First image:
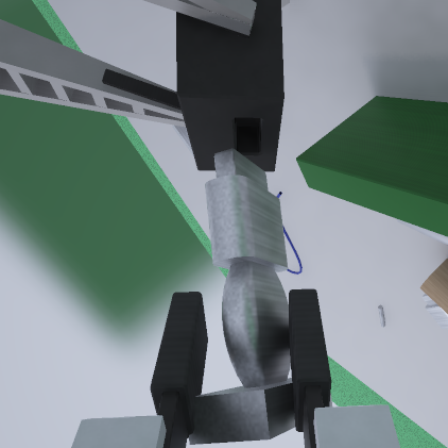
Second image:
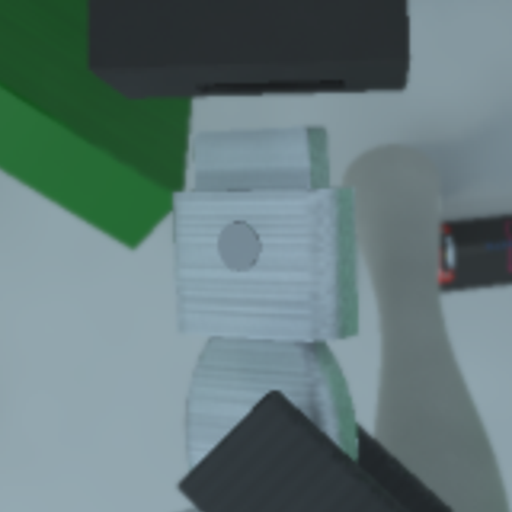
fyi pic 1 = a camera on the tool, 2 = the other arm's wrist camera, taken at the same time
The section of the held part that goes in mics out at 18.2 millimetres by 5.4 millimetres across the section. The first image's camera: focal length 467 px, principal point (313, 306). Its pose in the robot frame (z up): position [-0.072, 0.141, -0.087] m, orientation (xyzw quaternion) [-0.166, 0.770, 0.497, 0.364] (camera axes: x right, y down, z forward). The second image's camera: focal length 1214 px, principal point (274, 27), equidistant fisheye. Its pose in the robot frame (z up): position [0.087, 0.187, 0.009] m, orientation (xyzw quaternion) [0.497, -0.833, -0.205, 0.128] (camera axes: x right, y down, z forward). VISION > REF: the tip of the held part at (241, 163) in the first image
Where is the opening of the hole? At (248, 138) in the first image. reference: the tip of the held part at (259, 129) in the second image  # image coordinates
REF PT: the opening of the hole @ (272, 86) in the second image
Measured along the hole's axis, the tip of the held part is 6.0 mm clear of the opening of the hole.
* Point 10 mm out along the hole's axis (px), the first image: (249, 175)
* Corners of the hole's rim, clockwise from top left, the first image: (234, 118), (262, 119), (260, 154), (236, 154)
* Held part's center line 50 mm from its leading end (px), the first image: (263, 358)
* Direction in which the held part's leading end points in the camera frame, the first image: [-0.13, -0.99, 0.10]
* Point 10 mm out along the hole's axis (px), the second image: (273, 160)
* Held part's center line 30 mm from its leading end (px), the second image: (266, 354)
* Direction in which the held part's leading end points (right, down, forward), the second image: [-0.03, -0.99, 0.12]
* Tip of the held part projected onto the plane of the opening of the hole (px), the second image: (258, 84)
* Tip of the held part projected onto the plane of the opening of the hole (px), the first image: (240, 140)
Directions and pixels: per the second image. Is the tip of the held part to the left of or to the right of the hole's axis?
Left
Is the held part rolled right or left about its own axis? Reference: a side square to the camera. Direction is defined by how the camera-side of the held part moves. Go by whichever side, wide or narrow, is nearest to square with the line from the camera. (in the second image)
Left
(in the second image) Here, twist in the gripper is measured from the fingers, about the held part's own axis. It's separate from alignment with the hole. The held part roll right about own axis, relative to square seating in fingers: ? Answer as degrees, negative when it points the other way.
-25.6
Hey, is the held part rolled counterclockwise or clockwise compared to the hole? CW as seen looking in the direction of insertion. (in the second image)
Counterclockwise
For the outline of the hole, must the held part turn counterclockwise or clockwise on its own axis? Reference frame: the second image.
Clockwise
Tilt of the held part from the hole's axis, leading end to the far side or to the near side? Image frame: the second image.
Near side
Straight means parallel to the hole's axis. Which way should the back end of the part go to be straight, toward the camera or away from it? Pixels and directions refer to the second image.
Toward the camera, by 5.0°.
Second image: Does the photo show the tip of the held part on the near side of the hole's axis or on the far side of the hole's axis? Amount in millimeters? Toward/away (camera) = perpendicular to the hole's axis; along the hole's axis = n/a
Near side, 1.8 mm
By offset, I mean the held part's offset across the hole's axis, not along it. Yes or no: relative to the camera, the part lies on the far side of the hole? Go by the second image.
No
